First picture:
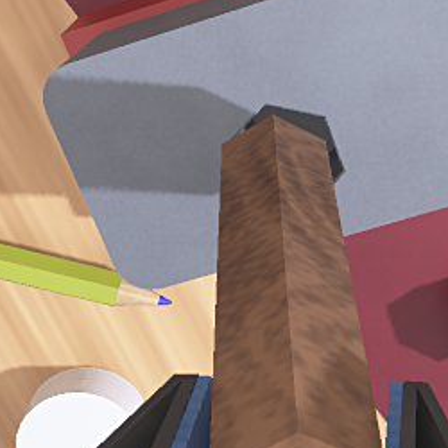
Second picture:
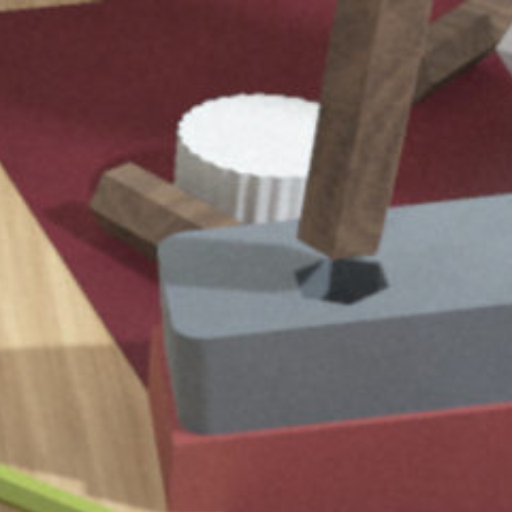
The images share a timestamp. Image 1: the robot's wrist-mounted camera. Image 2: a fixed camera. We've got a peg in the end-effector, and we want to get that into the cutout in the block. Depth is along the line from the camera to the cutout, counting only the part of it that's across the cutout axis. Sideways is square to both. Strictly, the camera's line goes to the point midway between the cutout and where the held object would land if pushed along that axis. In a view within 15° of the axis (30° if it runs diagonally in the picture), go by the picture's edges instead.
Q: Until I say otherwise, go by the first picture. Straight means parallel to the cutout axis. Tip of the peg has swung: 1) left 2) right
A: 1
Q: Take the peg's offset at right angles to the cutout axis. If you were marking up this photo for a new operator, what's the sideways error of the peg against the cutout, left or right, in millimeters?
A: Left, 1.3 mm
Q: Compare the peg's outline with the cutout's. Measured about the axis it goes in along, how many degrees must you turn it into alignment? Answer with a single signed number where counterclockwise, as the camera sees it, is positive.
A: +19 degrees
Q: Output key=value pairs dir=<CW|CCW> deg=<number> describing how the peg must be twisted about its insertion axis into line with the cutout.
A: dir=CCW deg=19
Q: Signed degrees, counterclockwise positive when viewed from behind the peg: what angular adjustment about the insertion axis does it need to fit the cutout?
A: +19
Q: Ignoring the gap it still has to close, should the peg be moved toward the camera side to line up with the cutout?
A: No
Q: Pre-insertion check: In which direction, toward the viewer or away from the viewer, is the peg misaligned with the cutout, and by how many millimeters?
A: Toward the viewer, 1.6 mm
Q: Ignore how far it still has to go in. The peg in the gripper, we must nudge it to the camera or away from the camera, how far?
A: Away from the camera, 1.6 mm.
